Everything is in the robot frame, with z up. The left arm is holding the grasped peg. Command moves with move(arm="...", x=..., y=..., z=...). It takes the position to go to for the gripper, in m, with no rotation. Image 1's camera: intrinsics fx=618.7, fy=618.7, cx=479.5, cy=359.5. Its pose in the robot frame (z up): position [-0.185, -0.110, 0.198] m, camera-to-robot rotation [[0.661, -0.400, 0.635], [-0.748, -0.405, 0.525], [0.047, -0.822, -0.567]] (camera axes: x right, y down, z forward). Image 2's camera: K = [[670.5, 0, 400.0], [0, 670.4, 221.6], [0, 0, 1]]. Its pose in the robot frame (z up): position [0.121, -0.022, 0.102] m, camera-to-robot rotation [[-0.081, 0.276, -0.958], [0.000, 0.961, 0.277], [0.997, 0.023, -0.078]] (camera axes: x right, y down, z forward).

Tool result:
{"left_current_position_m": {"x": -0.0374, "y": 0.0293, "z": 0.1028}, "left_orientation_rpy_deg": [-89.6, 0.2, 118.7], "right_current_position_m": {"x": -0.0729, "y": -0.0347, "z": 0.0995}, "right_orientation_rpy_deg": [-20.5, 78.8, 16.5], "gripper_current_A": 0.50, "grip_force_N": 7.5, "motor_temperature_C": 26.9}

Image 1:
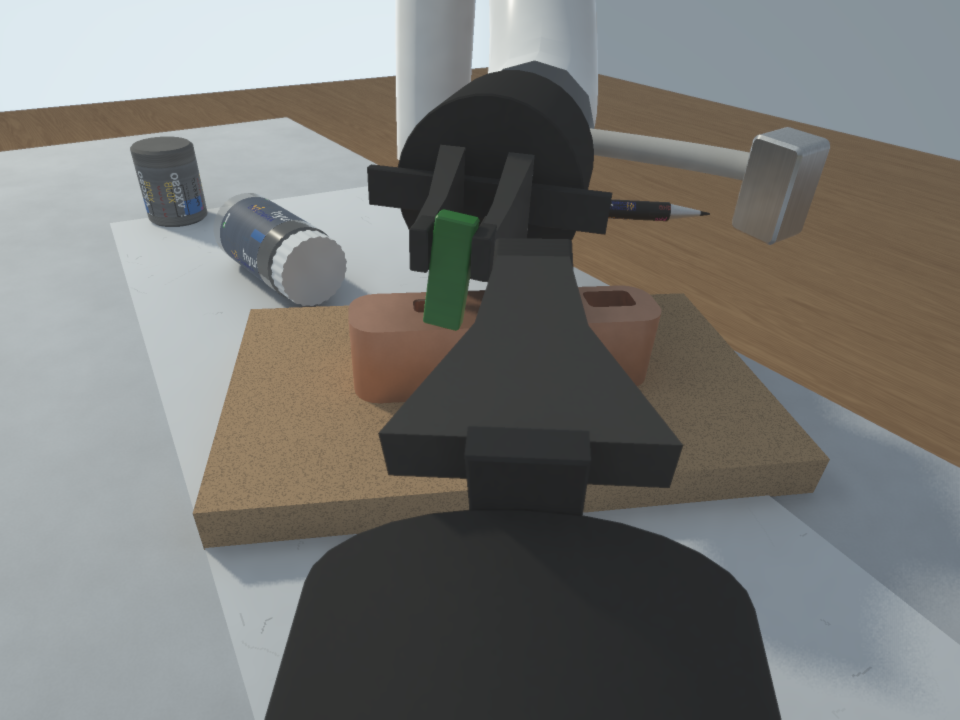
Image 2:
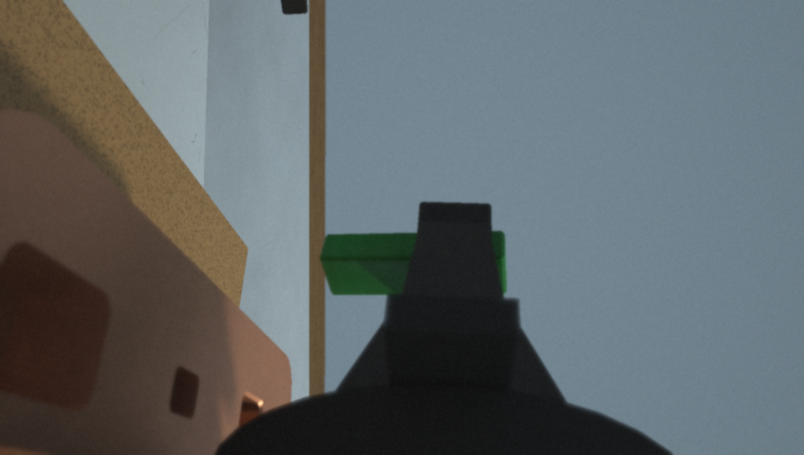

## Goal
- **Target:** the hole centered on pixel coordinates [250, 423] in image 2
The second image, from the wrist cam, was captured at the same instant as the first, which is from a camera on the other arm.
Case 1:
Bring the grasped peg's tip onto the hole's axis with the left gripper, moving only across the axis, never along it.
move(arm="left", x=-0.0128, y=0.0591, z=0.1028)
